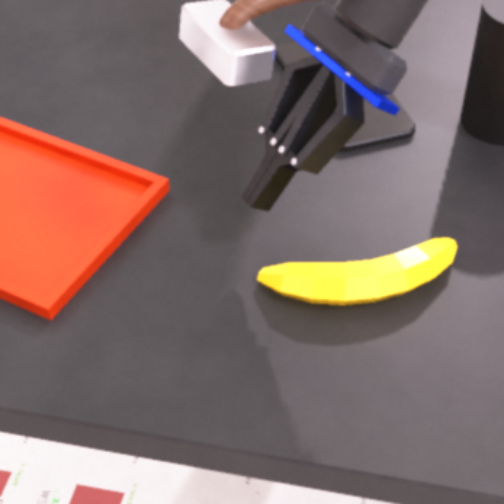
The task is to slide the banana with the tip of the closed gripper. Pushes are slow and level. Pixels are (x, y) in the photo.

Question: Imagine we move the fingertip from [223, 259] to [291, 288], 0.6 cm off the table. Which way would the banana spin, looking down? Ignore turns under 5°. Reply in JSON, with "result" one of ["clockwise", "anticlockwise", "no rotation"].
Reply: {"result": "anticlockwise"}
